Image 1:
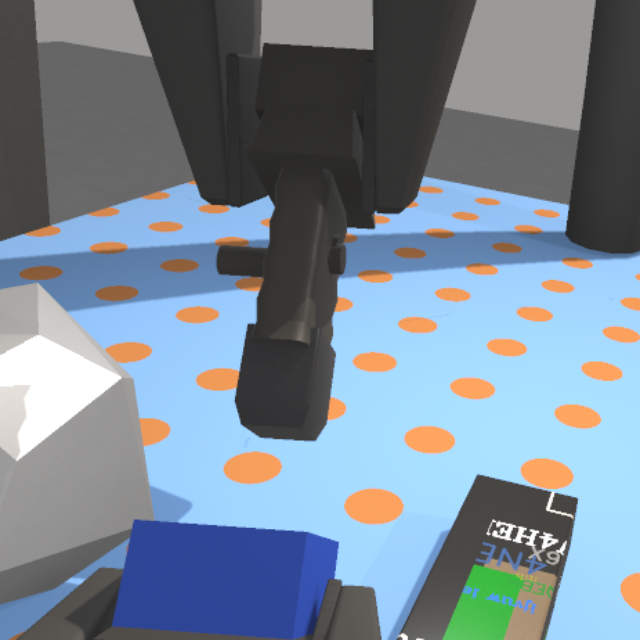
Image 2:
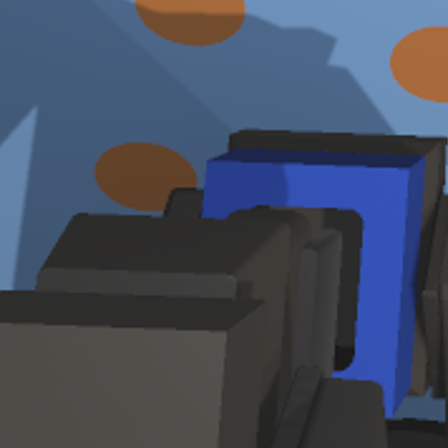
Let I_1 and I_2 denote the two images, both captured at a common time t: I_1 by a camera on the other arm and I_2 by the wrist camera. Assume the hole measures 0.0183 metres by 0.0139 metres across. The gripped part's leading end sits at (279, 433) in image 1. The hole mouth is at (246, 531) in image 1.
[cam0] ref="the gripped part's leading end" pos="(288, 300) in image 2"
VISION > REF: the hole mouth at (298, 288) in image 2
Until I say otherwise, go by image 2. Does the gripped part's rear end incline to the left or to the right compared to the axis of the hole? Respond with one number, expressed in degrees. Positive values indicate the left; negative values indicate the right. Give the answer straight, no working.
0
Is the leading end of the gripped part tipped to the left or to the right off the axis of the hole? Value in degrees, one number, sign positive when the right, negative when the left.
0
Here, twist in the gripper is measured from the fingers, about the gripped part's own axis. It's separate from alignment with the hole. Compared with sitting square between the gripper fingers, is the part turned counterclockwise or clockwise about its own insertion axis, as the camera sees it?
Counterclockwise
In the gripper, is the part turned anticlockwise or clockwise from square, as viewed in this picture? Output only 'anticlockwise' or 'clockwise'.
anticlockwise
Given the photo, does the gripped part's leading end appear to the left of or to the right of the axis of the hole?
Right
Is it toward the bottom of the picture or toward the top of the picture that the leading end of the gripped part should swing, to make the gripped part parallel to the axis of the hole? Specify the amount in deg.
0°
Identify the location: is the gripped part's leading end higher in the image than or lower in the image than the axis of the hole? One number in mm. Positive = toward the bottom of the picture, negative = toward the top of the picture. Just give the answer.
-1.6
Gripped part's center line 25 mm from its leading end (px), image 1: (302, 284)
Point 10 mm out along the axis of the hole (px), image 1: (257, 464)
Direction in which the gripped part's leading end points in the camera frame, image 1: [-0.06, 0.93, -0.35]
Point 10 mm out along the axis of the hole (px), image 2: (278, 305)
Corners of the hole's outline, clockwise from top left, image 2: (244, 204), (364, 209), (353, 372), (231, 367)
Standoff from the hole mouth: 15.2 mm
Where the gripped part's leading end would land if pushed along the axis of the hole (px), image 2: (319, 273)
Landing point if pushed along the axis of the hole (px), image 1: (264, 533)
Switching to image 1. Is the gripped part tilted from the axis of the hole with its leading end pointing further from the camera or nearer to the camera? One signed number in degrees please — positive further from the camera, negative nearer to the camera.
0
